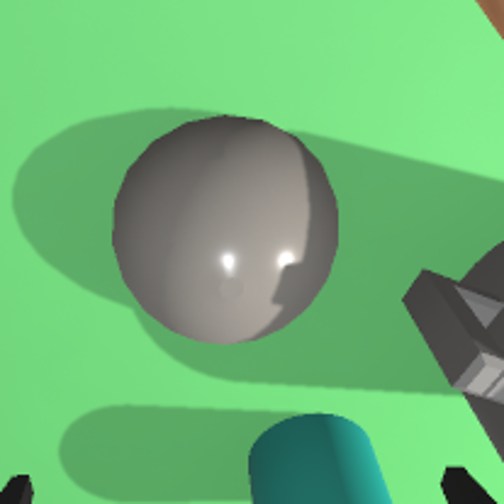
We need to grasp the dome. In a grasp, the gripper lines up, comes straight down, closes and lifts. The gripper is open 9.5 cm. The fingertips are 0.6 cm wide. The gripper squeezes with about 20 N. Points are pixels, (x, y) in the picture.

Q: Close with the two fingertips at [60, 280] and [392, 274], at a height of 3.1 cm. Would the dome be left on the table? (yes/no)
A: yes
